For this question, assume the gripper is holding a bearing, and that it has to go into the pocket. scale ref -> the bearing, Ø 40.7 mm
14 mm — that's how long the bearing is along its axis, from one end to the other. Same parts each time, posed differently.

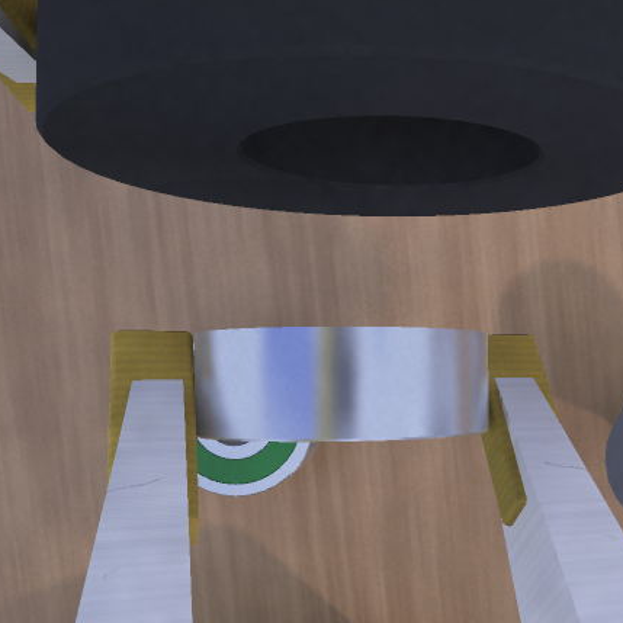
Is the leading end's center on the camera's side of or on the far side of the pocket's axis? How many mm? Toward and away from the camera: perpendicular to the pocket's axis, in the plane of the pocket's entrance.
3 mm to the far side
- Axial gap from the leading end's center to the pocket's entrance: 25 mm

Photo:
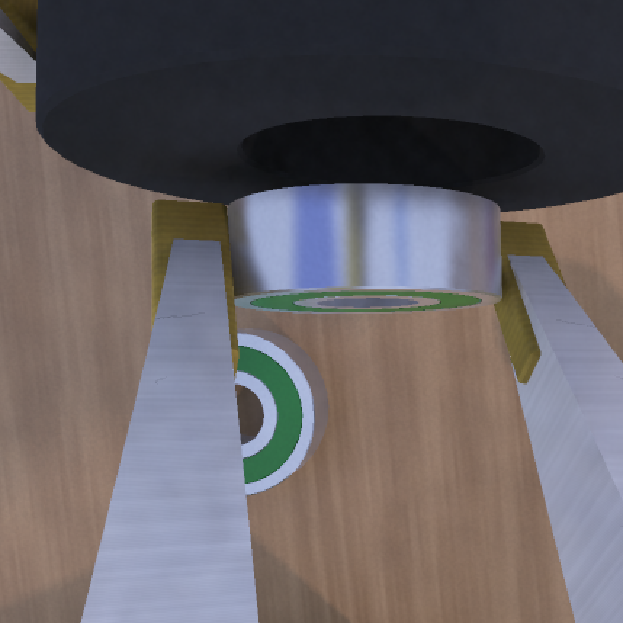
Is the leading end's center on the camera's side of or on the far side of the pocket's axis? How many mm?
11 mm to the far side
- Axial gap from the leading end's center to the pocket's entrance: 6 mm

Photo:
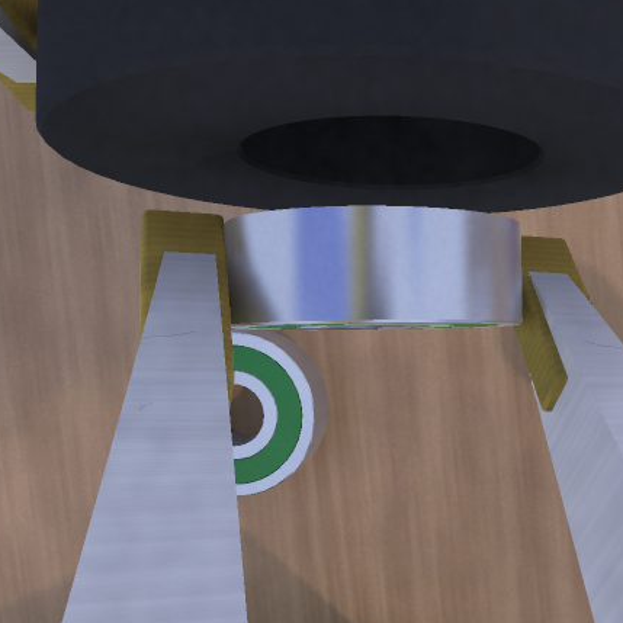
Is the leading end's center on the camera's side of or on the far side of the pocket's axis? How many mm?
0 mm
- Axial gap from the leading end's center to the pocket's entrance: 10 mm

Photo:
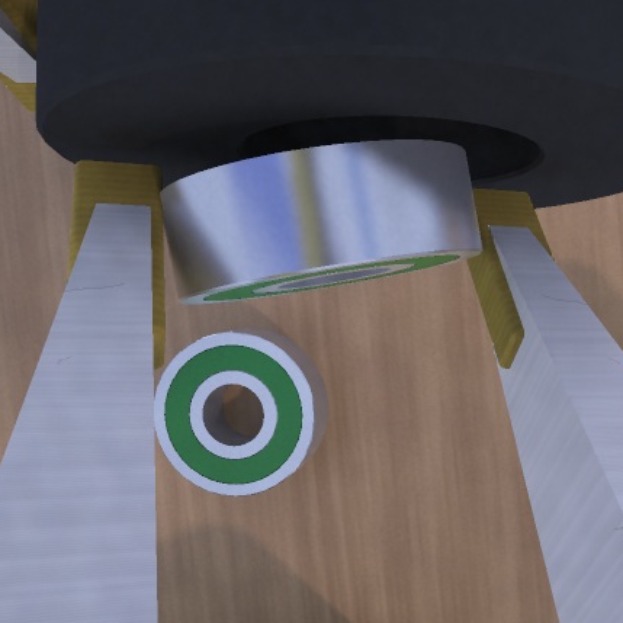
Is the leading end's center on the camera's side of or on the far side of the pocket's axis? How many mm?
4 mm to the camera's side
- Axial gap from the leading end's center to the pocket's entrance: 4 mm

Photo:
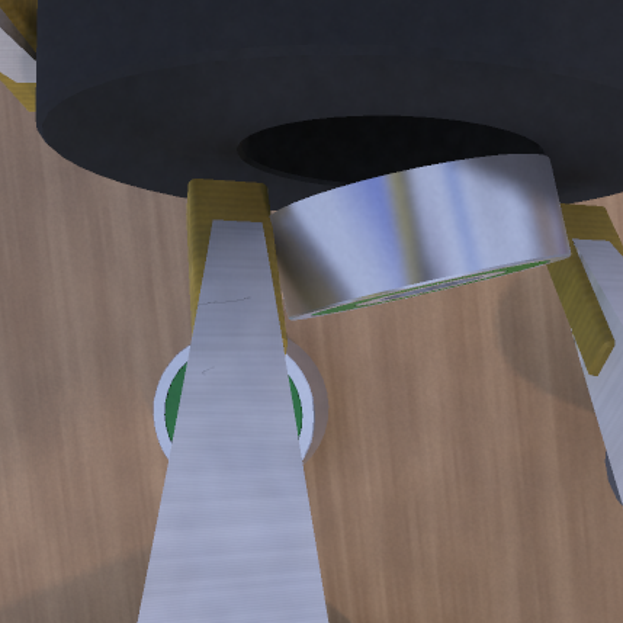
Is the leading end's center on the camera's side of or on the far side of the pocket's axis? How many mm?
1 mm to the far side
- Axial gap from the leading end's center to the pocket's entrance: 5 mm

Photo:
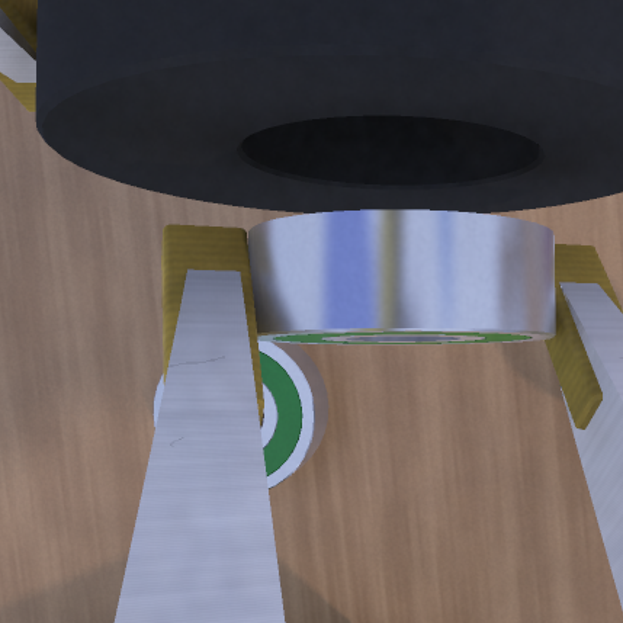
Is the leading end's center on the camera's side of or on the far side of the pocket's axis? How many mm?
5 mm to the camera's side
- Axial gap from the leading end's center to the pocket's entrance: 12 mm

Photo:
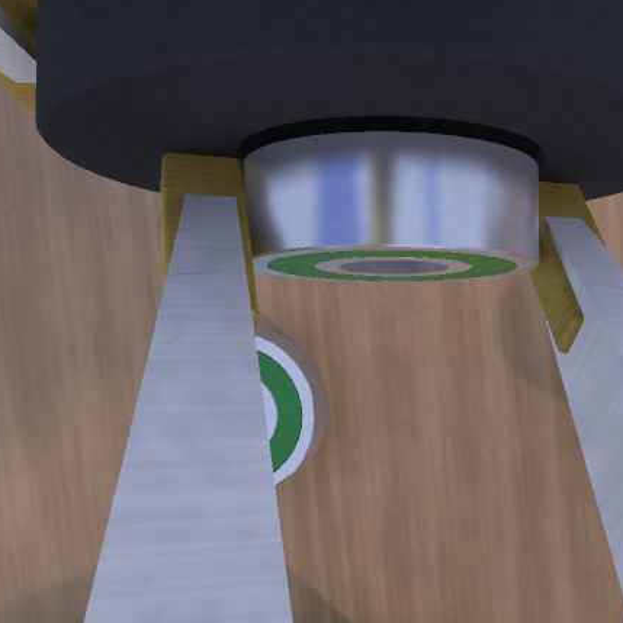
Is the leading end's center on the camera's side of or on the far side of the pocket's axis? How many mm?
0 mm
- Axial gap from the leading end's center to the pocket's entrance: 2 mm

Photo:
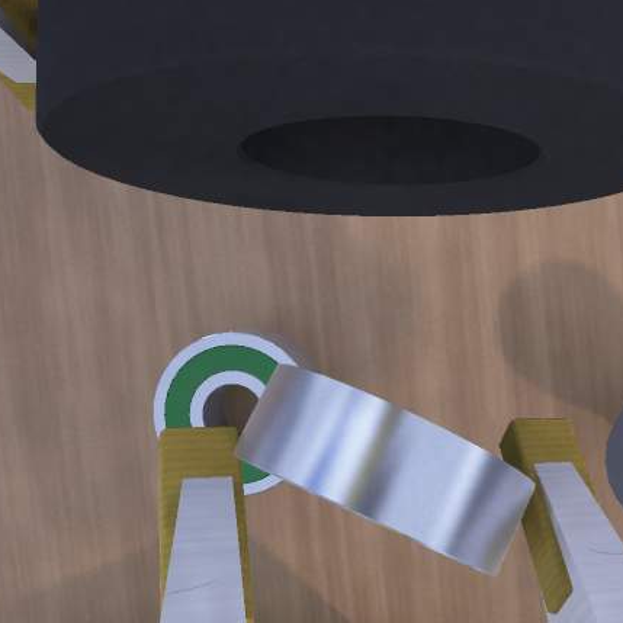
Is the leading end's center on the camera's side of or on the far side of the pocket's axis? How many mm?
5 mm to the far side
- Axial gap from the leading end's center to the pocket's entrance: 38 mm
